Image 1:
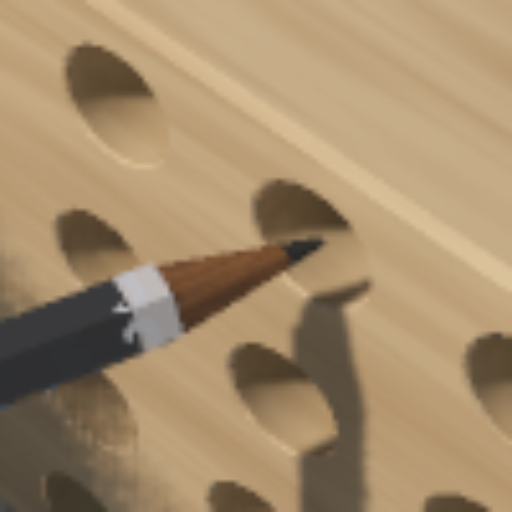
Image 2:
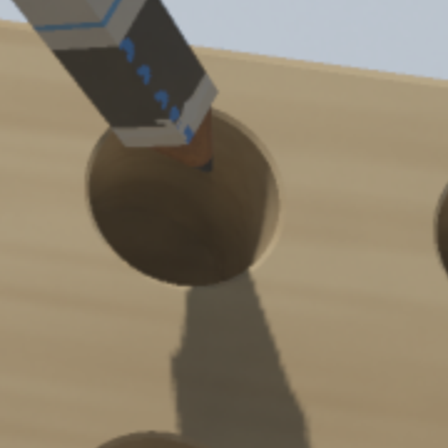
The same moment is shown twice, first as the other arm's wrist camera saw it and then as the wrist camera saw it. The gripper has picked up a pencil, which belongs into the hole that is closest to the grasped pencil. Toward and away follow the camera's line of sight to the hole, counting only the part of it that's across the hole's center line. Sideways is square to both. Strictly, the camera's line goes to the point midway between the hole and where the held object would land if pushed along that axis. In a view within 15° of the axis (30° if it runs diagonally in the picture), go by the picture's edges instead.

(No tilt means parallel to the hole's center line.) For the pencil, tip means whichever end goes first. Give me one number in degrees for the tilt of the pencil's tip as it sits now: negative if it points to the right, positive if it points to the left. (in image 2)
-18.1°

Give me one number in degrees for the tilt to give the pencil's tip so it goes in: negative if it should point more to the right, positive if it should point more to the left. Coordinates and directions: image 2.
+18.1°

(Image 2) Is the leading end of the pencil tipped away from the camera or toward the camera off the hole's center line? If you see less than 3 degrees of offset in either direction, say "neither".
Away

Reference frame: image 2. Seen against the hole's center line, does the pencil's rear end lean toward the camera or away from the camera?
Toward

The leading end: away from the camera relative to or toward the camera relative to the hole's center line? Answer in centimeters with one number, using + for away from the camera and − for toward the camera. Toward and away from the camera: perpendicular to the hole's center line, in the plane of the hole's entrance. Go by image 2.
0.3

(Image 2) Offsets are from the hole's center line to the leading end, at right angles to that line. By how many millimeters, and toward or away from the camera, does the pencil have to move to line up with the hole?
3 mm toward the camera.
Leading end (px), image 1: [323, 241]
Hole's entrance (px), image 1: [309, 246]
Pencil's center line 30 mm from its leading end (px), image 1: [80, 334]
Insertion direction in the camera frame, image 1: [0.75, -0.51, 0.42]
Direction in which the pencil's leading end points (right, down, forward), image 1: [0.93, -0.34, 0.12]
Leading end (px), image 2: [207, 167]
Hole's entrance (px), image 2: [184, 193]
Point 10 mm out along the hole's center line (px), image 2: [205, 152]
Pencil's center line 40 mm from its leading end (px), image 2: [95, 6]
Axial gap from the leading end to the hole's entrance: 0.0 cm
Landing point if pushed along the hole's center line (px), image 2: [206, 168]
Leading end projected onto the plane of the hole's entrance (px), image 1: [325, 239]

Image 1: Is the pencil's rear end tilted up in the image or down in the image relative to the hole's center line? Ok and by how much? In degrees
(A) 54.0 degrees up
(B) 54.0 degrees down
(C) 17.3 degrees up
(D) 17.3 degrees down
C

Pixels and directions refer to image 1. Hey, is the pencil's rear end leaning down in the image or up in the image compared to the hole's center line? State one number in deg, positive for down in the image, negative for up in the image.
-17.3
